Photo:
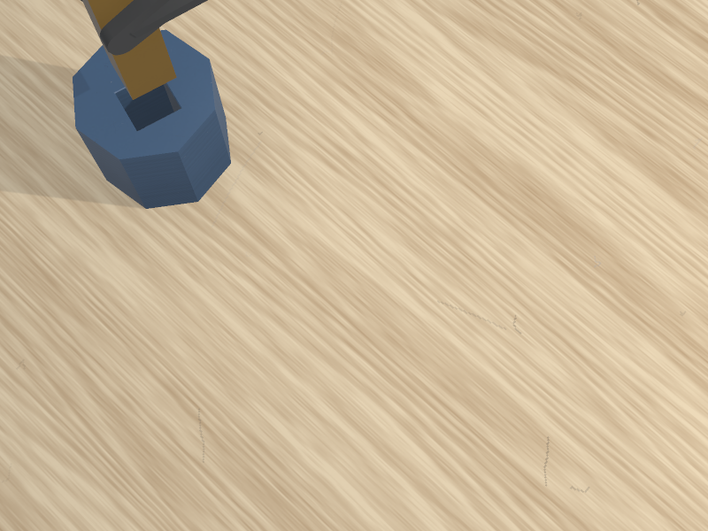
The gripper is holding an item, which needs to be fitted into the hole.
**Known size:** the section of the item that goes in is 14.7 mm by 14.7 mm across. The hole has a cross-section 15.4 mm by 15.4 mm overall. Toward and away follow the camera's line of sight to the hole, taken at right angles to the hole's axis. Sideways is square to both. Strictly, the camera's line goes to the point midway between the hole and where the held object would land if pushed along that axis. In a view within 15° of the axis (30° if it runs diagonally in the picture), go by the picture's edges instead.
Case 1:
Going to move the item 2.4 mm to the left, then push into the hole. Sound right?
Yes. It's already straight, so go ahead.
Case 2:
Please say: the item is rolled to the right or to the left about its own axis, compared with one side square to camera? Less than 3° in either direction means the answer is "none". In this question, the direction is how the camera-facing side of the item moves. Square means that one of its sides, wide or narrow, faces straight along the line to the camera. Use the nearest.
Right
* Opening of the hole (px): (147, 100)
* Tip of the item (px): (143, 70)
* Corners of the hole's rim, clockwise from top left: (114, 93), (158, 70), (180, 107), (136, 130)
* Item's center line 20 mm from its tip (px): (129, 34)
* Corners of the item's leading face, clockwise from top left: (110, 62), (154, 40), (176, 77), (132, 100)
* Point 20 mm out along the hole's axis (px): (134, 68)
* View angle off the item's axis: 32°
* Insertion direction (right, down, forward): [0.01, 0.32, 0.95]
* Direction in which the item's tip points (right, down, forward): [0.01, 0.32, 0.95]
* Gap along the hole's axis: 16.6 mm
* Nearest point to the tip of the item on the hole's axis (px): (136, 73)
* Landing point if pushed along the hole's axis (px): (154, 96)
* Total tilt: 0°
